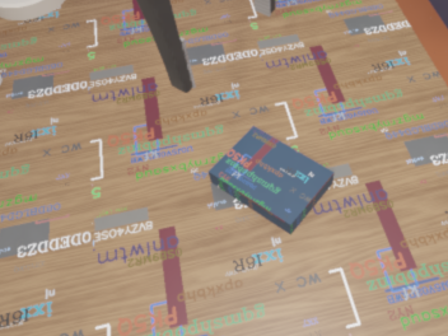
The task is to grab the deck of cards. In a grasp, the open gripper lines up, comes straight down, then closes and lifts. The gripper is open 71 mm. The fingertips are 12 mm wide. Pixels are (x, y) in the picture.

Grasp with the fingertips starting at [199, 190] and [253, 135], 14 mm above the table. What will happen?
A finger hits the deck of cards on the way in.
